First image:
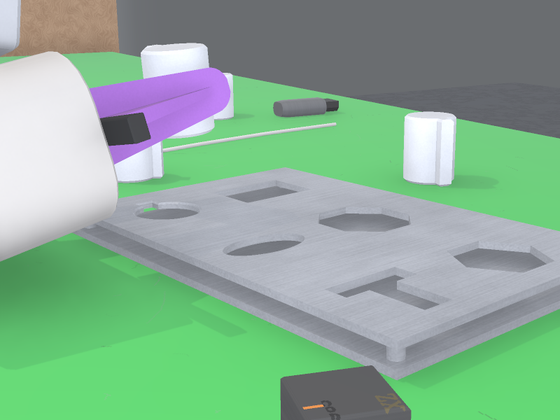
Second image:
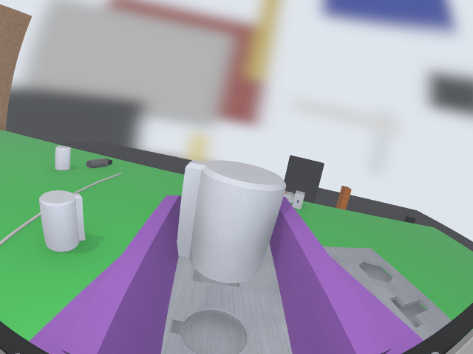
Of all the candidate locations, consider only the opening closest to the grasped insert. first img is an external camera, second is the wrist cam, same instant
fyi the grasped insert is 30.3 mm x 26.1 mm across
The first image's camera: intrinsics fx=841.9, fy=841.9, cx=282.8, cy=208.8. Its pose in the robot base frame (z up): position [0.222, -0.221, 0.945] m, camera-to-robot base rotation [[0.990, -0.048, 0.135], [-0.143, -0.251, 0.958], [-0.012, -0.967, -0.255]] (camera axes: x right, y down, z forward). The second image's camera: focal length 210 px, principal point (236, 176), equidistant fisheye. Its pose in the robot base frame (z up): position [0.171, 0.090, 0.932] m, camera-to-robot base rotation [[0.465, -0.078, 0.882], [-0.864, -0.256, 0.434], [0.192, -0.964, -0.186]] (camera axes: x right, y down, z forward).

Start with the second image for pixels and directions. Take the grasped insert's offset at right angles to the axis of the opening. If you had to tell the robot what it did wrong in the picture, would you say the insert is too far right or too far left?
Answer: I'd say it's too far left.

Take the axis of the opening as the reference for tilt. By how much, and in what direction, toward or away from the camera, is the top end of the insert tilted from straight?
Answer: 4° toward the camera

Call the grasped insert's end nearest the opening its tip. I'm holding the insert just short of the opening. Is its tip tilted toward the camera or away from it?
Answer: Away from the camera.

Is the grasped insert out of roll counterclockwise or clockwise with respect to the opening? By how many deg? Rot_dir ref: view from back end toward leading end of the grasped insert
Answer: 0 degrees

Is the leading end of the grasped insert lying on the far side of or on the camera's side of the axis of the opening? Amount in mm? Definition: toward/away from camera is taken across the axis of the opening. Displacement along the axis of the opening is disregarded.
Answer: 9.3 mm to the far side

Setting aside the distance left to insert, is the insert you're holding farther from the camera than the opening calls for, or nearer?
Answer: Farther

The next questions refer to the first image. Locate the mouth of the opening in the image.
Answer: (167, 210)

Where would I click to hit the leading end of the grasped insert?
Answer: (182, 131)

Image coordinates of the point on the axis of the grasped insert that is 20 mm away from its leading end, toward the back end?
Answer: (177, 82)

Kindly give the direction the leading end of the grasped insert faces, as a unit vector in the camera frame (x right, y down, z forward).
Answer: [0.07, 0.95, 0.30]

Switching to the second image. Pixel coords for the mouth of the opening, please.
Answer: (215, 331)

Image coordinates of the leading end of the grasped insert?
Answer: (224, 260)

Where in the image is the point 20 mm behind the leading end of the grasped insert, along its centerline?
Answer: (235, 211)

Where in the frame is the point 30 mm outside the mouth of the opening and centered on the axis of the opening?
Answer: (227, 278)

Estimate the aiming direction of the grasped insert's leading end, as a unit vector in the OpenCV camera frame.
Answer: [-0.20, 0.95, 0.26]

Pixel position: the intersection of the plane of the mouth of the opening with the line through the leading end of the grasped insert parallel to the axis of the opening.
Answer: (213, 314)

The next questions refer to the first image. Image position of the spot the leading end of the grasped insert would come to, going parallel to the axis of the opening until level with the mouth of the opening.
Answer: (185, 205)
